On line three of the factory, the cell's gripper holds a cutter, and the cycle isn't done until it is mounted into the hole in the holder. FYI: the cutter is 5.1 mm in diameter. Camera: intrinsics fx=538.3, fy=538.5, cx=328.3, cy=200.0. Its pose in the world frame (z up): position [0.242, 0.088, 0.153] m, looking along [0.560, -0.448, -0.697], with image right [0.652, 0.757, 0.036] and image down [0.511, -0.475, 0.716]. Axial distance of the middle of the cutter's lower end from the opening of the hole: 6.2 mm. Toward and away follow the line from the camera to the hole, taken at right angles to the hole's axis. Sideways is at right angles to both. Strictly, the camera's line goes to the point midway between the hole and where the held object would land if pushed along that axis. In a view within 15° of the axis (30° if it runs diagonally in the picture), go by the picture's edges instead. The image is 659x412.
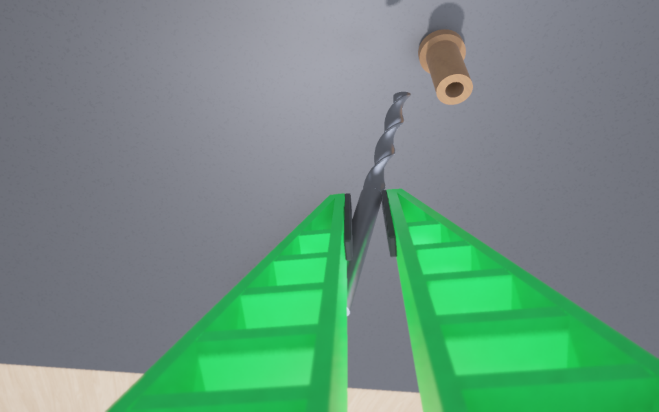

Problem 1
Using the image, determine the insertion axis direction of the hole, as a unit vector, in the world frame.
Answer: [0.00, 0.00, -1.00]

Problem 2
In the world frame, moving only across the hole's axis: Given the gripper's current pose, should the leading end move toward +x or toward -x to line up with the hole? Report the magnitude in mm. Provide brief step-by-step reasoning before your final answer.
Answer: Move to the right ≈ 14.4 mm, along [0.34, 0.94, 0.00]
Move further from the camera ≈ 8.5 mm, along [0.94, -0.34, 0.00]
x: 14.4 × 0.34 + 8.5 × 0.94 = 12.9 mm
Final answer: +x, 12.9 mm

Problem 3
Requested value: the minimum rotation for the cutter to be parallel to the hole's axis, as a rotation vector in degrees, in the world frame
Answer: [-14, 11, 0]

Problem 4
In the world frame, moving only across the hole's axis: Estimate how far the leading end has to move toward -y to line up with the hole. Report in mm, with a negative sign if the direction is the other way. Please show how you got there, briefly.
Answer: Move to the right ≈ 14.4 mm, along [0.34, 0.94, 0.00]
Move further from the camera ≈ 8.5 mm, along [0.94, -0.34, 0.00]
y: 14.4 × 0.94 + 8.5 × -0.34 = 10.6 mm
Final answer: -10.6

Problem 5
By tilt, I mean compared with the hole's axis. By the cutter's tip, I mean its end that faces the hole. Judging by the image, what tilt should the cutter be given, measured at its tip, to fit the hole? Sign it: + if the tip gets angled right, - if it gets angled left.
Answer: -17°

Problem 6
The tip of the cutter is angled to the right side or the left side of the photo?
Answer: It is angled to the right side.

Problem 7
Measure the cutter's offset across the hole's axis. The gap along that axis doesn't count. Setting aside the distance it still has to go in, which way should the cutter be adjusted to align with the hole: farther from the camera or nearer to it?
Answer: Farther

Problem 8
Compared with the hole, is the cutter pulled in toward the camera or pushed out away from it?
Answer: Pulled in

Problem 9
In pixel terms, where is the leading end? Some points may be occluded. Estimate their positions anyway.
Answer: x=402, y=95

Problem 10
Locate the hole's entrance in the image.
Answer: x=454, y=89

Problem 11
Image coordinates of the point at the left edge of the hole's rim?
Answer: x=445, y=92

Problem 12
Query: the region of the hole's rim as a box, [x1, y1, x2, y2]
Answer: [445, 81, 463, 97]

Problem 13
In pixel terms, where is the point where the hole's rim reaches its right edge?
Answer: x=463, y=86

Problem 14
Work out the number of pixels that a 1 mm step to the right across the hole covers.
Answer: 3.6

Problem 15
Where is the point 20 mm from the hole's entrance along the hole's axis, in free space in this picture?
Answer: x=469, y=133

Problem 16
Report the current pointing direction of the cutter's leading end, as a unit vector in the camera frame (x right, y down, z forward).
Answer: [0.26, -0.70, 0.66]

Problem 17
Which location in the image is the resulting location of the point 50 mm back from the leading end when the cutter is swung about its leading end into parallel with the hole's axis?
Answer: x=432, y=231

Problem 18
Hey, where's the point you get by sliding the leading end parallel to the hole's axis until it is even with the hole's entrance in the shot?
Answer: x=399, y=82

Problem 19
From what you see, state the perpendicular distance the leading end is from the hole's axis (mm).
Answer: 16.7 mm
